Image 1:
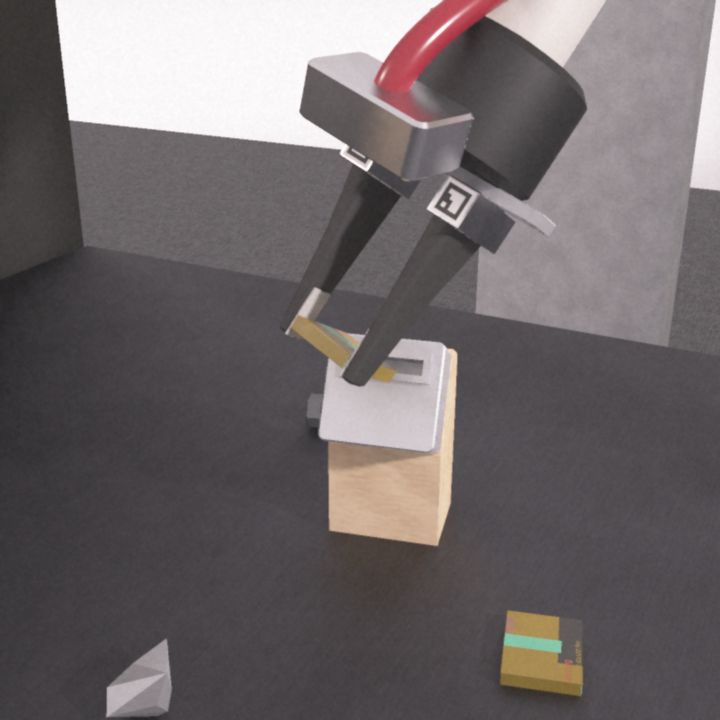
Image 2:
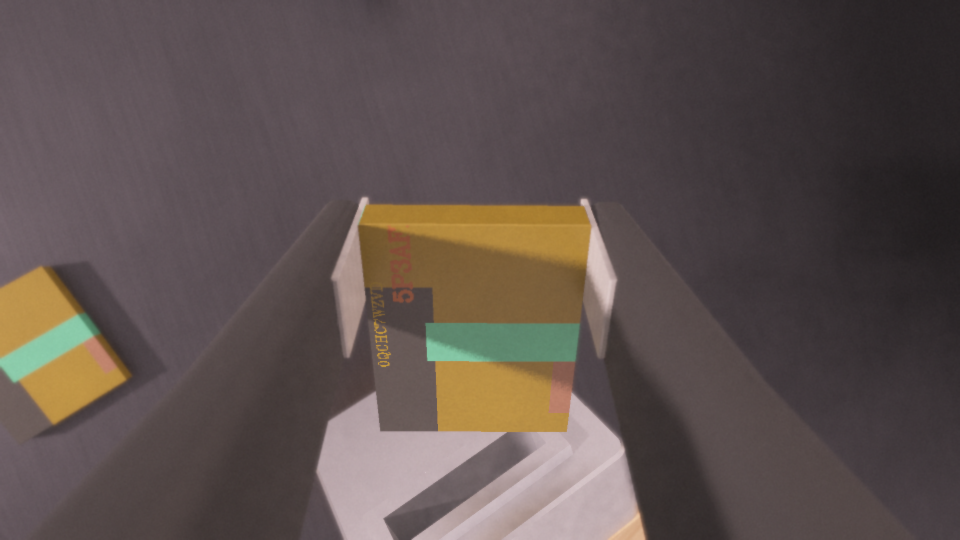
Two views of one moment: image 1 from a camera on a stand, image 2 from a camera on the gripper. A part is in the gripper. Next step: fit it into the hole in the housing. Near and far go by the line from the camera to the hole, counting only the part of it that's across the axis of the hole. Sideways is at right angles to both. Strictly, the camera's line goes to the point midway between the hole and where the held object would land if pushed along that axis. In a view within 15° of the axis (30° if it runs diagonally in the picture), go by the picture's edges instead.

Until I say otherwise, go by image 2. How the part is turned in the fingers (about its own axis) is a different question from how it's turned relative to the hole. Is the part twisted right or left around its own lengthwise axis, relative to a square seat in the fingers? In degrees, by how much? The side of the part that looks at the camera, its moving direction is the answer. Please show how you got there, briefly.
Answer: Across its leading end, its midline runs from [382, 418] to [564, 419]
Square in the fingers, that would run from [382, 418] to [564, 419]
So it's rolled about 0°
Answer: 0°
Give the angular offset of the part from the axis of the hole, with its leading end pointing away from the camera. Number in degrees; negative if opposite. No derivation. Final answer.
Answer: -1
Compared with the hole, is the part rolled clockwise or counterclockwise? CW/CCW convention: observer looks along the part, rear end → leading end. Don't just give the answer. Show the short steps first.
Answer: Across its leading end, its midline runs from [382, 418] to [564, 419]
Matched to the hole, that would run from [388, 453] to [548, 388]
So it's rolled about 29° clockwise
Answer: Clockwise
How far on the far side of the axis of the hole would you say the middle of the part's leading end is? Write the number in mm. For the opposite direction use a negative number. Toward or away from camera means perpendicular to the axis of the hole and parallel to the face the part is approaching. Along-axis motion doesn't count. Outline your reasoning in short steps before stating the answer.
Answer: Image 2: leading end at [473, 418], hole at [465, 480]
Image 1: leading end at [367, 357], hole at [387, 364]
Let g be the gap along the axis, d the offset away from image 2's camera, and s the offset to the right in image 2
s ≈ 6.7 mm
In image 2 it looks 8.7 mm out along the axis: 0.57 g + 0.82 d - 0.04 s = 8.7
In image 1 it looks 2.5 mm across the axis (down is positive): 0.94 d + 0.34 s = 2.5
Solving: g = 15.4 mm, d = 0.2 mm
Answer: +0.2
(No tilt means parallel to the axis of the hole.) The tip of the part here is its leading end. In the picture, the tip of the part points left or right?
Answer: left
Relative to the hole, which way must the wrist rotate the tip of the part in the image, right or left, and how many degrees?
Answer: Right, 18 degrees
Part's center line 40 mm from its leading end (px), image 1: [323, 342]
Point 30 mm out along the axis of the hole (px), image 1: [375, 356]
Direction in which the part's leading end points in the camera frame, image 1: [0.49, 0.17, 0.85]
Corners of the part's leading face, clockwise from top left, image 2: [385, 405], [562, 406], [566, 432], [380, 432]
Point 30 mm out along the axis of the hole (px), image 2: [415, 388]
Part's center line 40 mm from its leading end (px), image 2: [474, 230]
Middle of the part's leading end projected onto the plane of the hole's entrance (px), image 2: [494, 463]
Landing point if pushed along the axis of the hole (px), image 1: [373, 361]
